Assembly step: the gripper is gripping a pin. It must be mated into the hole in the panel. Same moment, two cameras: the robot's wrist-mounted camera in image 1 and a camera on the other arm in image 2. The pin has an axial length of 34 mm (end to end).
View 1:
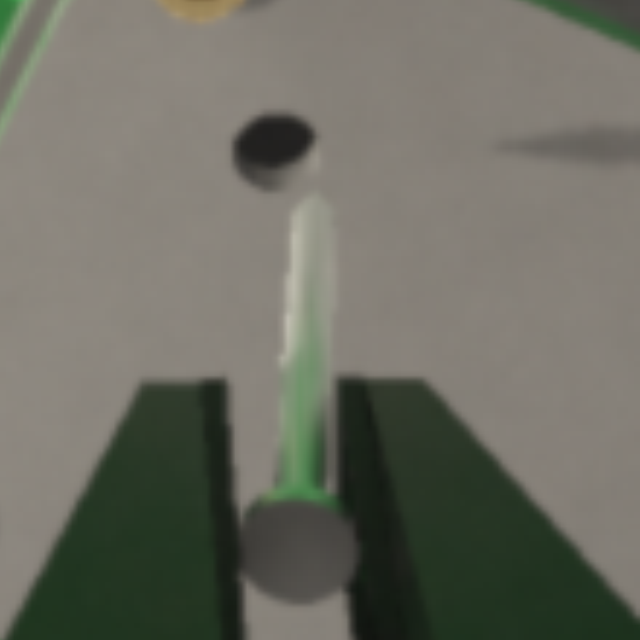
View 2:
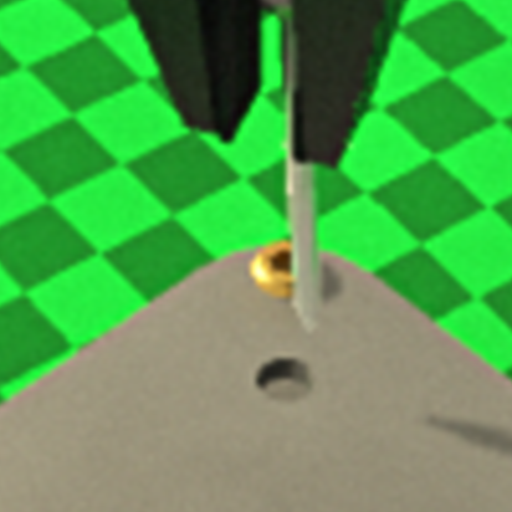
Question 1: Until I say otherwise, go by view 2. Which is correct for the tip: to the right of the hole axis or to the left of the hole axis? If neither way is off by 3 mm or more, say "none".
none

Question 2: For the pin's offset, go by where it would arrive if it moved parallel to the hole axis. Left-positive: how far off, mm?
-1.8 mm

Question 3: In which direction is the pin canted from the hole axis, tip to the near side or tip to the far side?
near side

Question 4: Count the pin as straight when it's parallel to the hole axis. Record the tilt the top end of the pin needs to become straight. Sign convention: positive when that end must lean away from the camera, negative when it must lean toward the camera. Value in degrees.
-5.7°

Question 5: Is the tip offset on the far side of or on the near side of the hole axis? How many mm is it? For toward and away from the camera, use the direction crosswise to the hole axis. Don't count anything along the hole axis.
0.0 mm

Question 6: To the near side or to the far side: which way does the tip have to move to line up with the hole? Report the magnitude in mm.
0.0 mm

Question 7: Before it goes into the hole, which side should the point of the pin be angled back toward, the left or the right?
It should be angled back toward the left.

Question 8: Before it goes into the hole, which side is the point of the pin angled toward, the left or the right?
It's angled toward the right.
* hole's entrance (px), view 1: [276, 152]
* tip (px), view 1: [316, 194]
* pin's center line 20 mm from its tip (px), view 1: [306, 377]
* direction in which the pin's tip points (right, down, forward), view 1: [0.10, -0.28, 0.96]
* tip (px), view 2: [309, 332]
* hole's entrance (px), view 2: [286, 379]
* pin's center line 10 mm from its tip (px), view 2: [304, 240]
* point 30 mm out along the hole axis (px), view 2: [293, 121]
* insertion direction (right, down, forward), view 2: [-0.05, 0.64, 0.77]
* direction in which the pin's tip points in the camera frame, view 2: [0.01, 0.71, 0.70]
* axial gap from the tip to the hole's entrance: 6.0 mm
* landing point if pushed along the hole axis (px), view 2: [308, 380]
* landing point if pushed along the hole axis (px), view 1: [308, 141]
